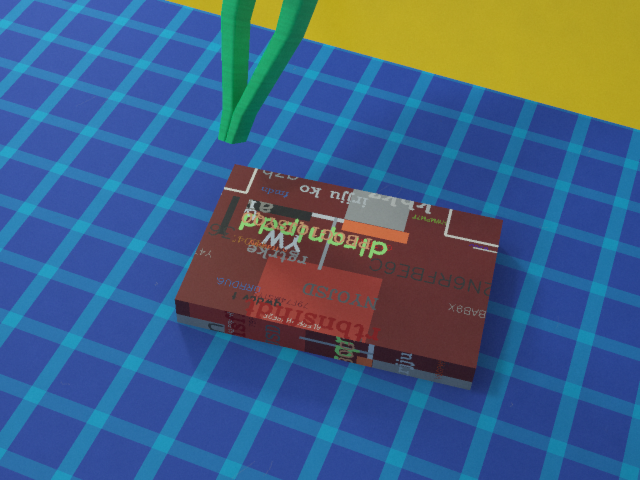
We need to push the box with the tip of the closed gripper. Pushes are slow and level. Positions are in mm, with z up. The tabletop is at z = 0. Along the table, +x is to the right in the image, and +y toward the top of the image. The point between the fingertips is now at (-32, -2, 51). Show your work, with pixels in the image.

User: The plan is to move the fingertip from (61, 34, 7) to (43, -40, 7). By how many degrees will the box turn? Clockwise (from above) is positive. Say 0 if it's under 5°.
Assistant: Center of mass: (344, 269)
Path: (383, 155) to (356, 242)
Looking along the push, its line passes 1 mm left of the center of mass.
That leaves almost no lever to turn it.
Answer: 0
